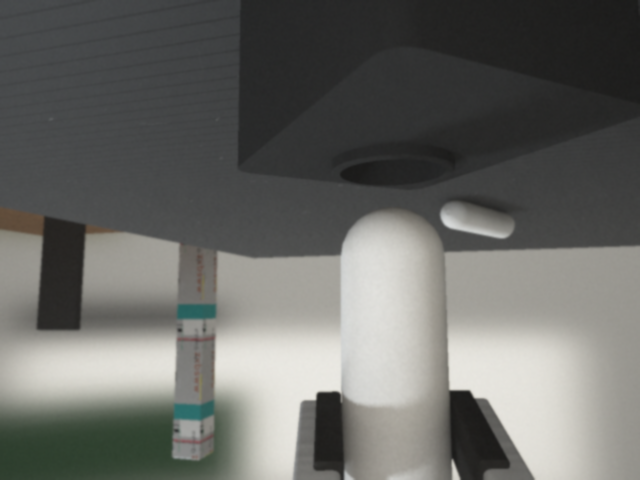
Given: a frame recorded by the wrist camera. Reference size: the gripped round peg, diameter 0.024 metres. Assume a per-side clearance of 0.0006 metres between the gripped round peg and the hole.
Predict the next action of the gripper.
It's lined up and straight, so guide it straight in.
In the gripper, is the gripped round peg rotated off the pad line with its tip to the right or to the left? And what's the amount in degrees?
right, 1°
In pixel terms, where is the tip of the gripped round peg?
(391, 208)
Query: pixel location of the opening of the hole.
(392, 173)
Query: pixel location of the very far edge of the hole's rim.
(392, 185)
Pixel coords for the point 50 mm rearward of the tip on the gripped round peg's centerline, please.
(395, 429)
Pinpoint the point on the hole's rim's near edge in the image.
(391, 159)
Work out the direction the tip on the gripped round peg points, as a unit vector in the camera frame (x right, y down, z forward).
[0.00, -0.99, 0.16]
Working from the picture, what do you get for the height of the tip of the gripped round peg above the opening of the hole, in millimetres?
8.5 mm
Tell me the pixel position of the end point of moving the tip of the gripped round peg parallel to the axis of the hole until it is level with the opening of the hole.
(390, 173)
